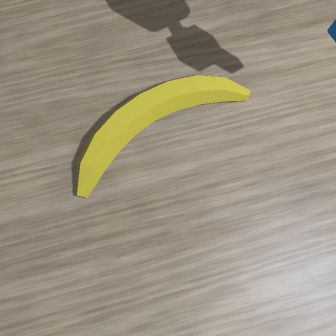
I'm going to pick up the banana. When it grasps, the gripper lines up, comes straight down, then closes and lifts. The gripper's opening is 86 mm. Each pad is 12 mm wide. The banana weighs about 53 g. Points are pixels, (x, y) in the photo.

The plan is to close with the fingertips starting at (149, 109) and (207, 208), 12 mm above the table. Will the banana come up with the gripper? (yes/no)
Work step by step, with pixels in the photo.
Way in: a finger hits the banana at (140, 94).
Answer: no
